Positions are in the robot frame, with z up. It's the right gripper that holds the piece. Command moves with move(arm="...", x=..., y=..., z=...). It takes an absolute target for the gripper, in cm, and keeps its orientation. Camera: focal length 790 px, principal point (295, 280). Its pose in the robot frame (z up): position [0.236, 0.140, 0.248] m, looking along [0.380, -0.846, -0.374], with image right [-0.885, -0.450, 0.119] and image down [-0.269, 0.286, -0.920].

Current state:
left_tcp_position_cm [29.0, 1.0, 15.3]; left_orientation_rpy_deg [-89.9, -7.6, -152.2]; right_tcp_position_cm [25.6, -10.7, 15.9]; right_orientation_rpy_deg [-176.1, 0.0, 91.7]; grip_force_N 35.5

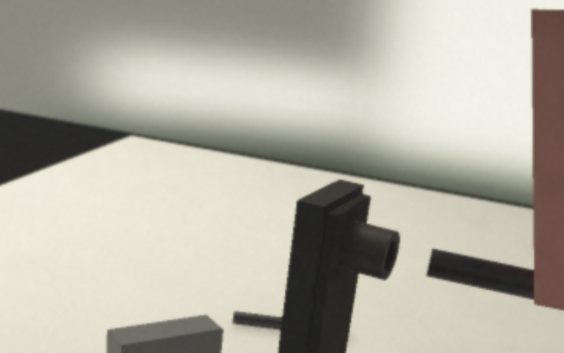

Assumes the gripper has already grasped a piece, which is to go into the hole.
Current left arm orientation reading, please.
[-89.9, -7.6, -152.2]
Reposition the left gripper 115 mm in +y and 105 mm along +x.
move(arm="left", x=39.5, y=12.5, z=15.3)
